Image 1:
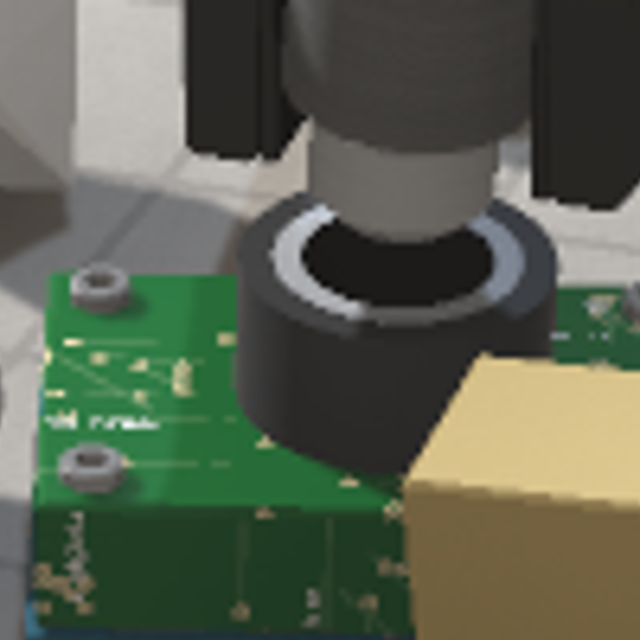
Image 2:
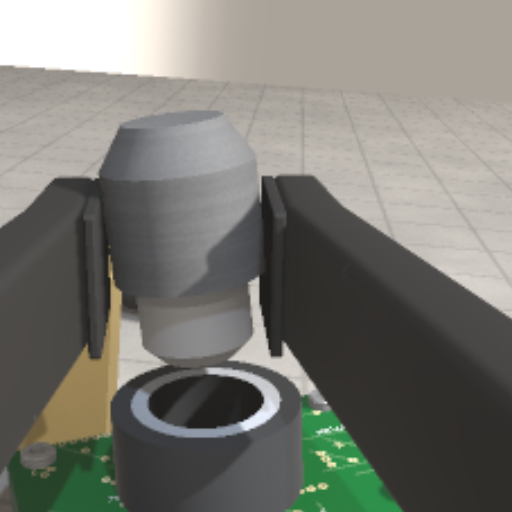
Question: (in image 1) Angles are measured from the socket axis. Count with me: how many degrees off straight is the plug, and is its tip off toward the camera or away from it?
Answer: 3 degrees, away from the camera.
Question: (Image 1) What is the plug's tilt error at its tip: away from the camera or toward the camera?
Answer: The tip is off by 3° away from the camera.
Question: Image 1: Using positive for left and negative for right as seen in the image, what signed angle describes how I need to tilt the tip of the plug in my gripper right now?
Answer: -3°
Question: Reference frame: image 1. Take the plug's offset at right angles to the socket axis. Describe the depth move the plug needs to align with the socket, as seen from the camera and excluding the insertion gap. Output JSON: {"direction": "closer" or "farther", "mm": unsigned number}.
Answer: {"direction": "farther", "mm": 2.9}
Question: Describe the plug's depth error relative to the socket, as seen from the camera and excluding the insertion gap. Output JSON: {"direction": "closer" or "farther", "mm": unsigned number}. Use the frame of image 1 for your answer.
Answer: {"direction": "closer", "mm": 2.9}
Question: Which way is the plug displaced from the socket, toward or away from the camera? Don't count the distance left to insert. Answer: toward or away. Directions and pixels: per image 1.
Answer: toward
